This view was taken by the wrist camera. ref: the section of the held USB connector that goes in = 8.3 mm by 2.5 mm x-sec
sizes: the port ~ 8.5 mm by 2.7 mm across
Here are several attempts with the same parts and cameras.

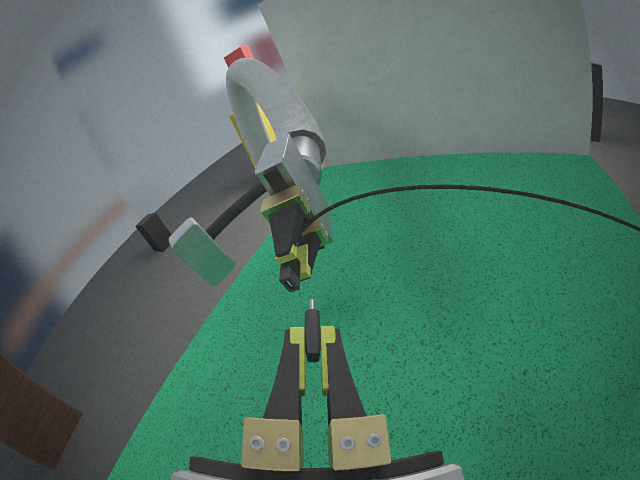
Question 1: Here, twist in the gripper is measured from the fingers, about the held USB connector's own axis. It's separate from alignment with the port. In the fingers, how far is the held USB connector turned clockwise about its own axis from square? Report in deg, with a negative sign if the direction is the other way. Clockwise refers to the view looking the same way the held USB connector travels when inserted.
0
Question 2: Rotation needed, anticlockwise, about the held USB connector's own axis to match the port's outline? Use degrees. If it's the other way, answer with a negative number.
25
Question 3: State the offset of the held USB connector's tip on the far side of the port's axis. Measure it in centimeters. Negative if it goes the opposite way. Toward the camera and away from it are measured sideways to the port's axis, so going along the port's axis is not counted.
-2.20
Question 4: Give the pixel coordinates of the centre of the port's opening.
(289, 285)
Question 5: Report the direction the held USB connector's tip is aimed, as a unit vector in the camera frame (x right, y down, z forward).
[-0.04, -0.66, 0.75]

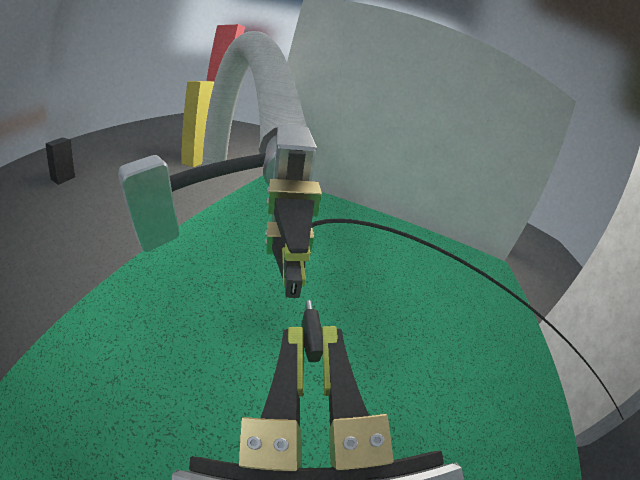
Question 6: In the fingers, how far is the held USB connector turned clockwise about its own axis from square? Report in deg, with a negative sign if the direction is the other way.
10
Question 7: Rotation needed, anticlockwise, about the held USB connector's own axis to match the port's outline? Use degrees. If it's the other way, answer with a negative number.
1
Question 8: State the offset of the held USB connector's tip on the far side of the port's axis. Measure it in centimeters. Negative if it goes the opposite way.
0.12
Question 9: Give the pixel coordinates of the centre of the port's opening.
(293, 289)
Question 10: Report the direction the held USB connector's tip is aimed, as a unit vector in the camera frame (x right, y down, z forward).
[-0.15, -0.60, 0.79]

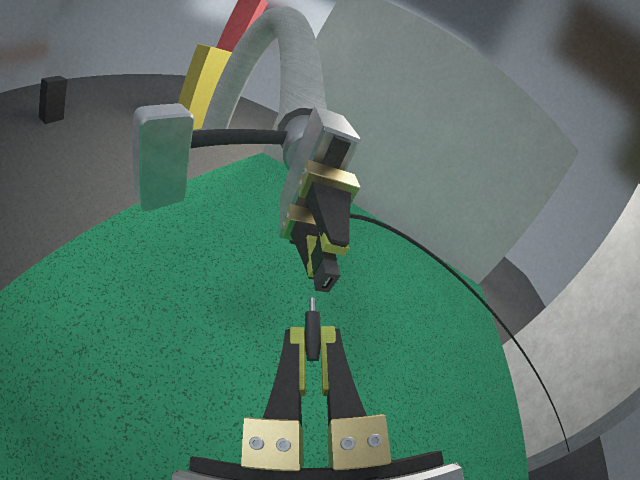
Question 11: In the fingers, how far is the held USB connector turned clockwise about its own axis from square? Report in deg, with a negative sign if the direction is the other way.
0
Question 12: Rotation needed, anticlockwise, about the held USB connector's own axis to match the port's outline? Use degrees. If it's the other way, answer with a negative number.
-21
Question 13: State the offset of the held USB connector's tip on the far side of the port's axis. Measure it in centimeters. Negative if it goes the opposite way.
0.37
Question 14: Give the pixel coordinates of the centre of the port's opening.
(327, 283)
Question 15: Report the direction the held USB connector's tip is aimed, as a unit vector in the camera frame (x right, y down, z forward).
[-0.02, -0.83, 0.55]

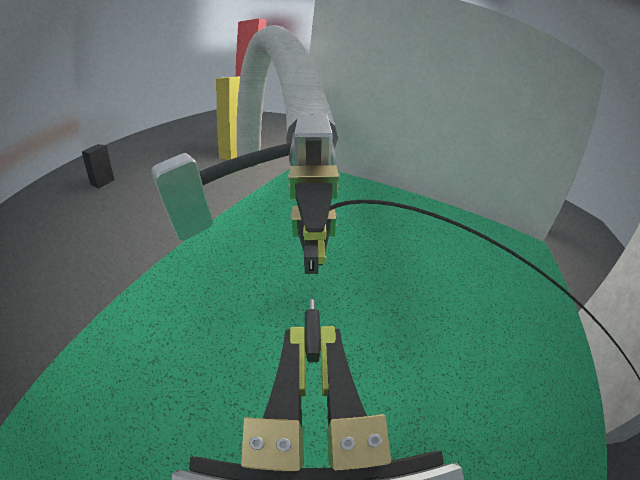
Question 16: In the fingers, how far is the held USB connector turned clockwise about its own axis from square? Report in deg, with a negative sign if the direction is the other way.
0
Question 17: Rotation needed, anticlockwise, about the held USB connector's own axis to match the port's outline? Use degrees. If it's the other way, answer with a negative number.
0
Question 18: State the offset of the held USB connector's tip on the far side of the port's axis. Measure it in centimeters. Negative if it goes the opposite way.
0.00
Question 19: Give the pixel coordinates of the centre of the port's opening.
(311, 265)
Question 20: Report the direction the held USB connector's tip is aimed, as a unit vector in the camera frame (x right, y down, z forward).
[-0.04, -0.66, 0.75]

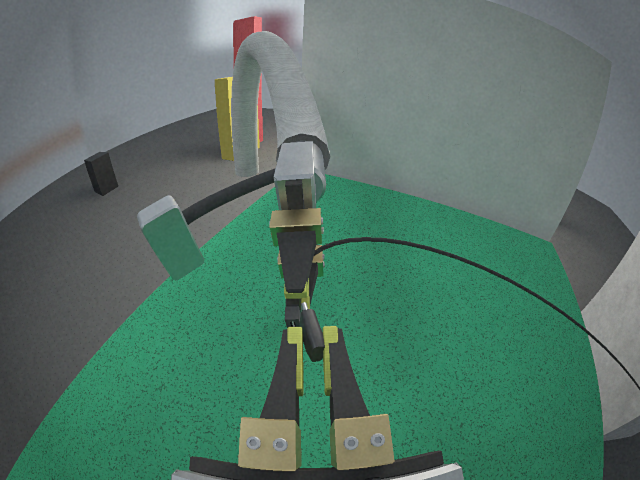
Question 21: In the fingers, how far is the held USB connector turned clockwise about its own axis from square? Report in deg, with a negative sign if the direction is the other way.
7
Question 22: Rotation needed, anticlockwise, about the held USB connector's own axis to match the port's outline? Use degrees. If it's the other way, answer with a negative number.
11
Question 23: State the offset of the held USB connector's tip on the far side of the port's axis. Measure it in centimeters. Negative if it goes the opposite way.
-1.97
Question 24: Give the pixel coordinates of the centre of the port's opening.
(293, 325)
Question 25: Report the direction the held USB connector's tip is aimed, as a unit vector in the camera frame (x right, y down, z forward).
[-0.26, -0.49, 0.83]

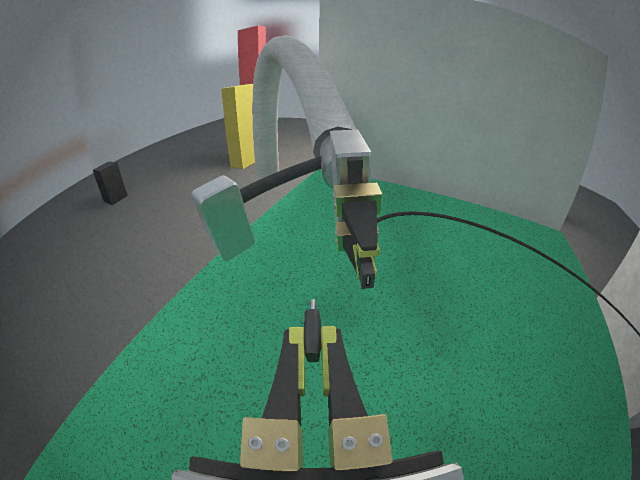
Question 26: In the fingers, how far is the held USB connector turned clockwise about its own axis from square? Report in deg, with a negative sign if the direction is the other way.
-6
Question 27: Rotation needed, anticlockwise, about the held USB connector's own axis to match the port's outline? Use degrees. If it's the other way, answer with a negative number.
-1
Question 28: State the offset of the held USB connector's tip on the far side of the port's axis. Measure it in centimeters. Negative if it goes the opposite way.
-1.85
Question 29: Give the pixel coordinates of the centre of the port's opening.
(368, 281)
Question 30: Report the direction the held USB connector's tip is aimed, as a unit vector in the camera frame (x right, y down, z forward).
[0.01, -0.66, 0.75]

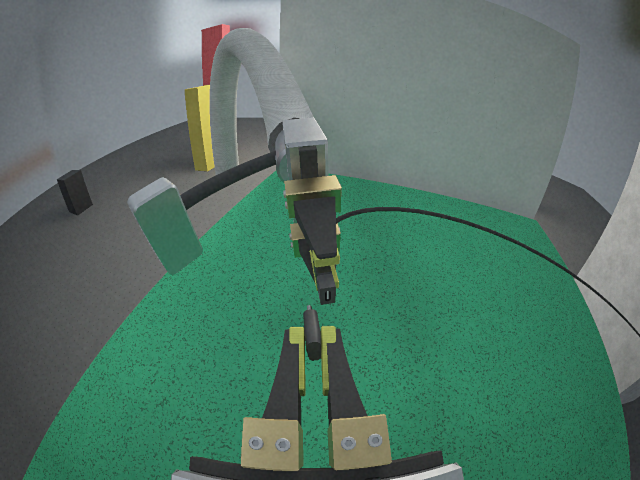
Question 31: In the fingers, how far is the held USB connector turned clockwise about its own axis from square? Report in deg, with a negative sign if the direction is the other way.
-2
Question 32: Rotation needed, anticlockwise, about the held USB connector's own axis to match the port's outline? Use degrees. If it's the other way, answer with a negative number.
3
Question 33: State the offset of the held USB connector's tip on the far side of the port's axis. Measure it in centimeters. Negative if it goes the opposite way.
0.56
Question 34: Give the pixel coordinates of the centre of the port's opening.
(327, 296)
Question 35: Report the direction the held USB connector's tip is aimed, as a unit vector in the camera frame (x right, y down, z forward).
[-0.10, -0.34, 0.93]
